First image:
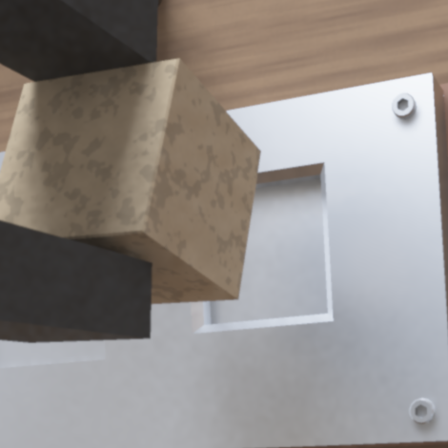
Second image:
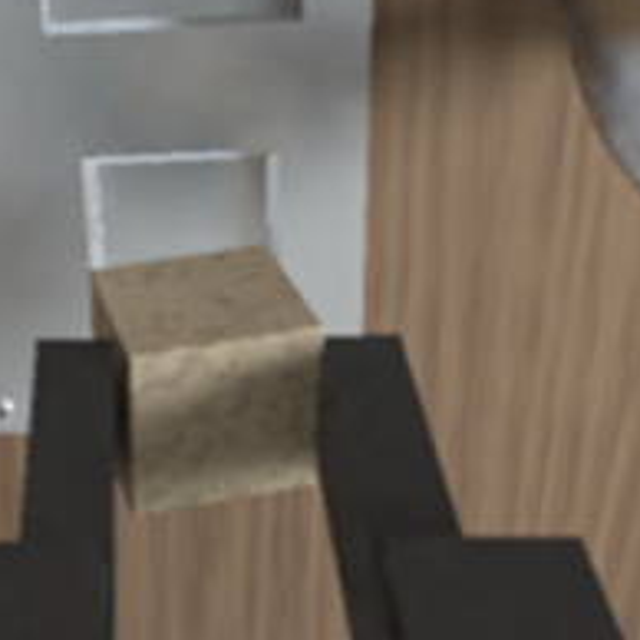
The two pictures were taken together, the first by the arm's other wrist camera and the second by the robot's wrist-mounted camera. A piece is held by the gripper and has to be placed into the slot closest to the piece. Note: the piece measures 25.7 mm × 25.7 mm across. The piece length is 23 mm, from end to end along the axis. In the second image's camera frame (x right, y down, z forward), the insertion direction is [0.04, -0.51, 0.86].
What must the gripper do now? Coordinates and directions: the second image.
Swing the piece's rear end 15.8 degrees left, pivoting on its leading end. Roll it 2.7 degrees counterclockwise, as seen from its rear end. Move the piece 0.0011 m right and 0.0005 m towards the camera. Then guide it straight in.
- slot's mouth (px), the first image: x=256, y=249
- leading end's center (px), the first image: x=179, y=229
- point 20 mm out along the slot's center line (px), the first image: x=196, y=229
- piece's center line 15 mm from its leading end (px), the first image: x=117, y=181
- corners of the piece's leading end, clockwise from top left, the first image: x=127, y=167, x=261, y=152, x=239, y=300, x=97, y=307
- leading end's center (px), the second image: x=178, y=332
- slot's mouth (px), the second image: x=183, y=240
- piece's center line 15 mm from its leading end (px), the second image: x=209, y=391
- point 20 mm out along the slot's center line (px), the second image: x=185, y=308
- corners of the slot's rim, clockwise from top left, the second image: x=93, y=168, x=267, y=160, x=269, y=308, x=105, y=314
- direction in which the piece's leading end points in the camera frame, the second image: [-0.23, -0.48, 0.85]
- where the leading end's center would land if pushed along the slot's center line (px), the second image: x=176, y=243
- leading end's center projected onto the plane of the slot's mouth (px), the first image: x=259, y=255
